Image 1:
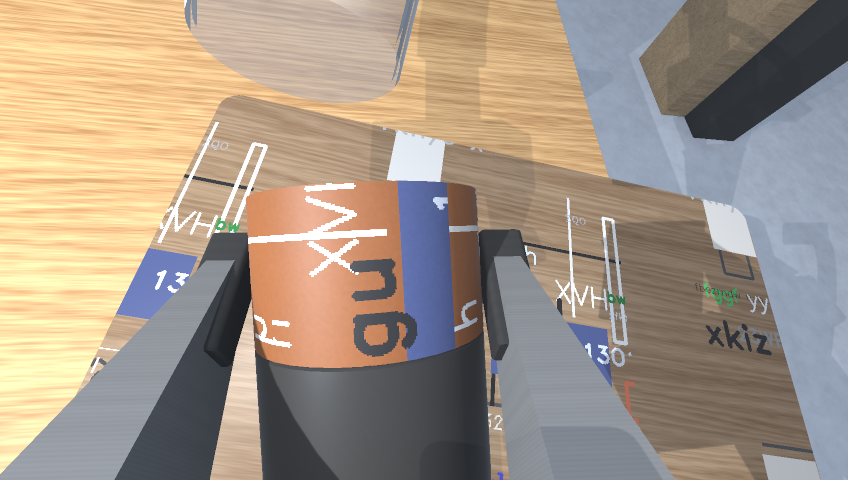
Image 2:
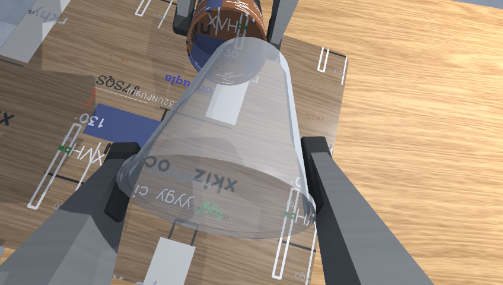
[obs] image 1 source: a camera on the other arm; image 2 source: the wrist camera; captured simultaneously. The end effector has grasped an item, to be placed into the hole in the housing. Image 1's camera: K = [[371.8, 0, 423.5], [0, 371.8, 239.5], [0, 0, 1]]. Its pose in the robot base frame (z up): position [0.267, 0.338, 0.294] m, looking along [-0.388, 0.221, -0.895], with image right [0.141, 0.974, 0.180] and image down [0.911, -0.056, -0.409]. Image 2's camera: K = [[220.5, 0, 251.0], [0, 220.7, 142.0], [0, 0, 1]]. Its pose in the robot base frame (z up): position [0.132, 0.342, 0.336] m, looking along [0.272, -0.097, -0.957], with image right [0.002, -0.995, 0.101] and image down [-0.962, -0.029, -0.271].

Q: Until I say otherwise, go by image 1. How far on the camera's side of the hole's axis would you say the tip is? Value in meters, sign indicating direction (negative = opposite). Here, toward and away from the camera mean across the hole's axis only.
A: +0.003
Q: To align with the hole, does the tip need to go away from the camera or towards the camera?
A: Away
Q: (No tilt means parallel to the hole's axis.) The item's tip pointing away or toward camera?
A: toward
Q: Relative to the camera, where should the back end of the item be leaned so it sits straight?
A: Toward the camera
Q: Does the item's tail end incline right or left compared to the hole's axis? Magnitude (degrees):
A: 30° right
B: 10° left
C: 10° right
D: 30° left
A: C
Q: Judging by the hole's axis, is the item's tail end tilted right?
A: Yes
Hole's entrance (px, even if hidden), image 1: (366, 197)
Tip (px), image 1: (301, 57)
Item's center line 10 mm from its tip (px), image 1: (307, 13)
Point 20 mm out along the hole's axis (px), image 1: (361, 109)
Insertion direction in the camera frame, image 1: [0.05, 1.00, 0.01]
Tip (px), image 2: (249, 76)
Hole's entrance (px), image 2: (227, 51)
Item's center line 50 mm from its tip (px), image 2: (230, 153)
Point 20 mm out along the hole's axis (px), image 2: (226, 69)
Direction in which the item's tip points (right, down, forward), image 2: [0.14, -0.78, 0.61]
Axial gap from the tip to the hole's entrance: 0.030 m
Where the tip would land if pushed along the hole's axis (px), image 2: (247, 48)
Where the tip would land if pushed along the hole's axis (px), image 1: (310, 197)
